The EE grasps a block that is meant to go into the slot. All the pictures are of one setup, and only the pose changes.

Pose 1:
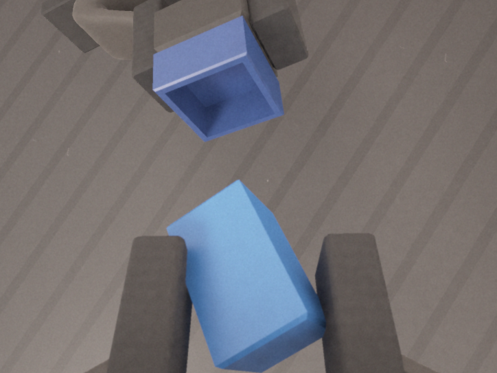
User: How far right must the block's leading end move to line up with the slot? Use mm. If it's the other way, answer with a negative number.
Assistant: 2.0
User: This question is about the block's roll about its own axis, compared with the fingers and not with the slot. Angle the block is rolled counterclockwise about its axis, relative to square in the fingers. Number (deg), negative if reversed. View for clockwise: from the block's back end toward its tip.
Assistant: 25.6
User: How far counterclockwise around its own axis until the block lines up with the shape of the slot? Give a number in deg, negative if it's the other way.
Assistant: -0.3
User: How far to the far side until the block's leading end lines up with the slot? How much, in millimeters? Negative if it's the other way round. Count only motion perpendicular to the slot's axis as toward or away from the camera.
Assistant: -3.8
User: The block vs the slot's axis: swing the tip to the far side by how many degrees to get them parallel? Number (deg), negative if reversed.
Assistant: -9.6
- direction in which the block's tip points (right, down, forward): [-0.40, -0.75, 0.53]

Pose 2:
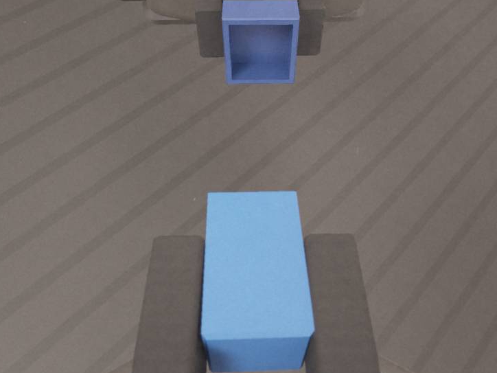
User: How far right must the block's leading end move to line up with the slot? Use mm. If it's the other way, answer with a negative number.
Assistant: 3.1
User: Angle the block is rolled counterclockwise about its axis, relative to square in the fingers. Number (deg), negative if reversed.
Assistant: -1.3
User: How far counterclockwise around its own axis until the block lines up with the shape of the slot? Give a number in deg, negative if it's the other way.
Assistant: 1.3
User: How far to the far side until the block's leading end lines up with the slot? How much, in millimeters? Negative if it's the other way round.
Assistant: 1.4
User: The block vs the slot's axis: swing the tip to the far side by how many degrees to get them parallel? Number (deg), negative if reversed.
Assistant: -1.9
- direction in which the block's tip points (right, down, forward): [-0.04, -0.77, 0.64]

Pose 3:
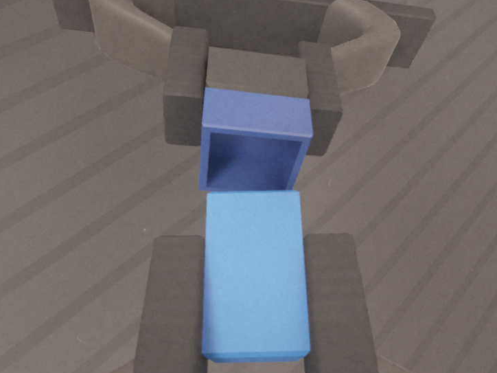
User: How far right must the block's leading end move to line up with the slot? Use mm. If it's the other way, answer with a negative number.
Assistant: -0.6
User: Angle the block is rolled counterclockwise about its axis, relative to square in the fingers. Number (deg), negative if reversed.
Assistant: 0.0
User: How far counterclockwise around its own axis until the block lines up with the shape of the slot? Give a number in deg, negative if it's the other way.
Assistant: -8.5
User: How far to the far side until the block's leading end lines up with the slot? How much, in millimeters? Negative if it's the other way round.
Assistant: 0.0
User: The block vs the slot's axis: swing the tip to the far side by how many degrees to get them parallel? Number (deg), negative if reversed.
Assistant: 9.6
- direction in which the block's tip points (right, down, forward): [-0.02, -0.91, 0.41]

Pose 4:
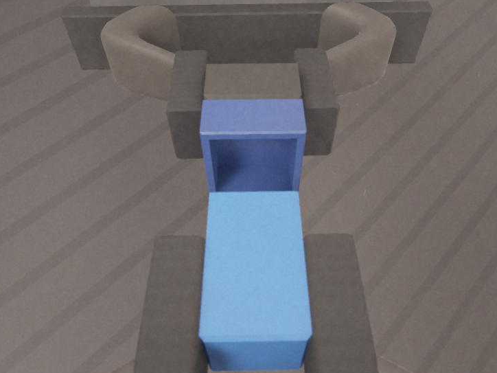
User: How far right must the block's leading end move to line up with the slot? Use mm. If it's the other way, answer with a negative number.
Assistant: 0.0
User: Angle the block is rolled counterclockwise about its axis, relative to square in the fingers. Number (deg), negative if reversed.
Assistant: 0.0
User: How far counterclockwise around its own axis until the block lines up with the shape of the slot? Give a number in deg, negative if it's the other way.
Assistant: 0.0
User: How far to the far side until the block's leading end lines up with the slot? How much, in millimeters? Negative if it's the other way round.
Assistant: 0.0
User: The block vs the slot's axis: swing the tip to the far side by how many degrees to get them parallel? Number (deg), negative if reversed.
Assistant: 0.0
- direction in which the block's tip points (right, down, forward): [-0.02, -0.79, 0.61]

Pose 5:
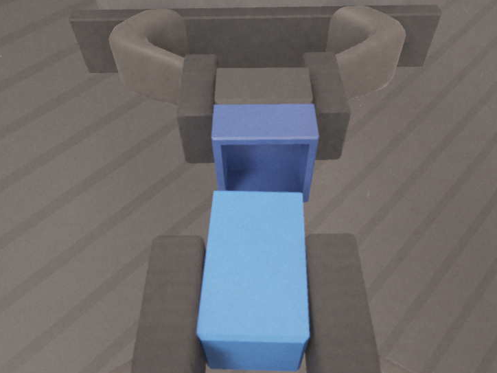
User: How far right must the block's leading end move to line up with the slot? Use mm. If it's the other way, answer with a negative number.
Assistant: 1.7
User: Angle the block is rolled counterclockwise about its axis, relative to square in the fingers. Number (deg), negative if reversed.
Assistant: 0.0
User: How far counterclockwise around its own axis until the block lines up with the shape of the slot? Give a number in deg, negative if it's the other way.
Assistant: 0.0
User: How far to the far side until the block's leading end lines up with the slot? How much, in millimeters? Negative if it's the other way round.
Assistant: 0.5
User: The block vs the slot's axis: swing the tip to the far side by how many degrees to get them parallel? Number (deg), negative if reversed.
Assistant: 0.2
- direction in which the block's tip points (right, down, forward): [0.03, -0.79, 0.61]

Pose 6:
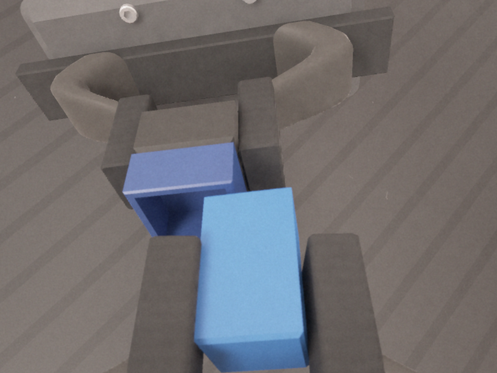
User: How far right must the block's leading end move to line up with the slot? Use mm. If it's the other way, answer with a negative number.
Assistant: -13.5
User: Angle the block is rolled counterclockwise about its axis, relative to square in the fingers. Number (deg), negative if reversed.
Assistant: 9.2
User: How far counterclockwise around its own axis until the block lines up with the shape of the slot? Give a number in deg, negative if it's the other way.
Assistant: -0.8
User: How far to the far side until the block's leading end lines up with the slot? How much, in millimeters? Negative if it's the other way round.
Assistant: 4.5
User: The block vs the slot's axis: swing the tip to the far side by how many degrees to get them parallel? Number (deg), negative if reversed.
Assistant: 0.0
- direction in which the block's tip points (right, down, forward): [-0.02, -0.79, 0.61]

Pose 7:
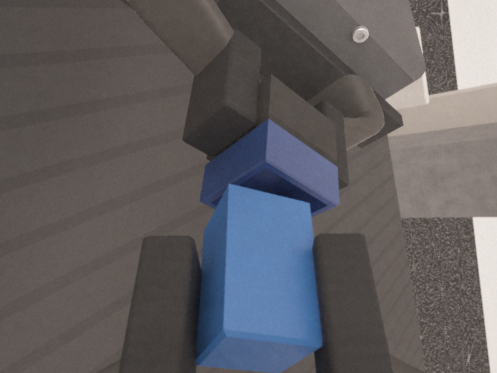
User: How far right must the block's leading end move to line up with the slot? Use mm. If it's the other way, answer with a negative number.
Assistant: 2.9
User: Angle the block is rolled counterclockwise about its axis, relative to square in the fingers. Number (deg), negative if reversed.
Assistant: -21.8
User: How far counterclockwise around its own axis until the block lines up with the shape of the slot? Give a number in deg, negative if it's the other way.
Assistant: -20.2
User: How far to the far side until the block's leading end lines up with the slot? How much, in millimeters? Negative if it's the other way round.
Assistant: 3.4
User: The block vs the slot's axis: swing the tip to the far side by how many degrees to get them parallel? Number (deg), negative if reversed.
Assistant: -4.9
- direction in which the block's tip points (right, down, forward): [-0.02, -0.79, 0.61]
